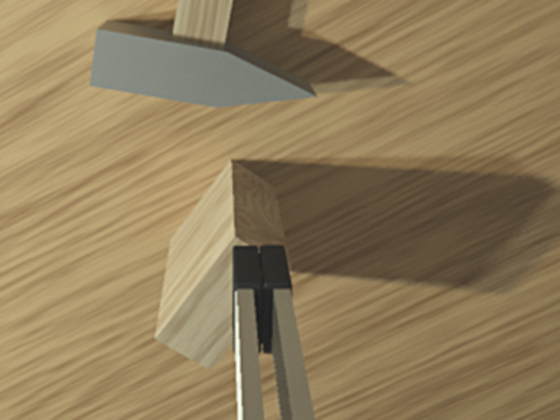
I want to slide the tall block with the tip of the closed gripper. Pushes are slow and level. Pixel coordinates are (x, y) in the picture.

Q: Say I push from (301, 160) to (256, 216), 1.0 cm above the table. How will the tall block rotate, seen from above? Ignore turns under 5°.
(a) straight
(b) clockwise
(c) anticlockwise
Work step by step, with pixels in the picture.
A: In the picture, it goes mostly down.
The center of mass is at (222, 253). Projected to the push's height, it's at (221, 221).
The push's line passes right of the center of mass.
Pushing down, right of the center of mass, turns it clockwise.
Answer: b
